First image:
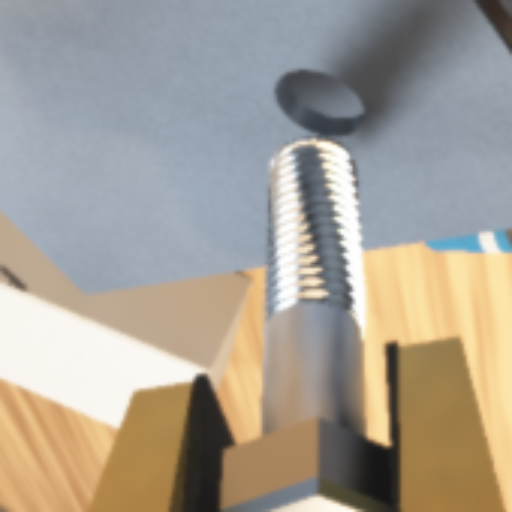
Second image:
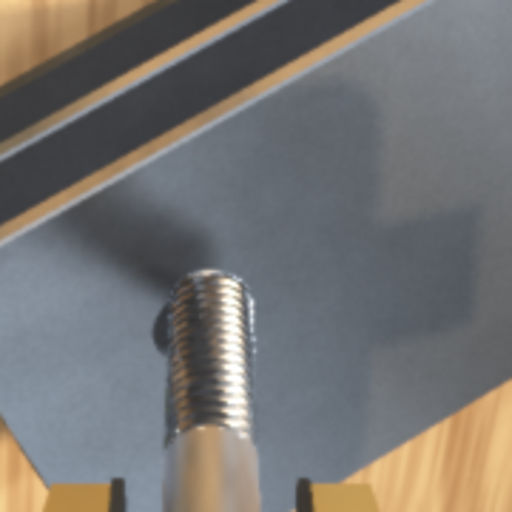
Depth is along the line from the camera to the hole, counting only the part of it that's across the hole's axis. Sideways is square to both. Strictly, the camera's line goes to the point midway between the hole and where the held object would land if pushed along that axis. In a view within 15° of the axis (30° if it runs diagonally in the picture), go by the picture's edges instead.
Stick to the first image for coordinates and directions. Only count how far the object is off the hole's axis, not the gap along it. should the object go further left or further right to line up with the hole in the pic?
further left
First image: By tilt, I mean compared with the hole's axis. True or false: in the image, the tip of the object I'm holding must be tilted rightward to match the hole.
True
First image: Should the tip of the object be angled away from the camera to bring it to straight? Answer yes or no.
no
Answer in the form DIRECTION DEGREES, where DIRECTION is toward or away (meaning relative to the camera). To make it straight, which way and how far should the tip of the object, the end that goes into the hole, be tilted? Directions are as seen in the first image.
toward 17.0
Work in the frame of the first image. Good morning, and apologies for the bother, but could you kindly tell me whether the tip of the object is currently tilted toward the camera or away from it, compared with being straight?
Away
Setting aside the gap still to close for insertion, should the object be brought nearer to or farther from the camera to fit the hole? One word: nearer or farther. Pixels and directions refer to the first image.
nearer
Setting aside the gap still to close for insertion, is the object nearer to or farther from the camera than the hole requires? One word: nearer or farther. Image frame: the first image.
farther
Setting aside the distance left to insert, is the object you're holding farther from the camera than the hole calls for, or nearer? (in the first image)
Farther
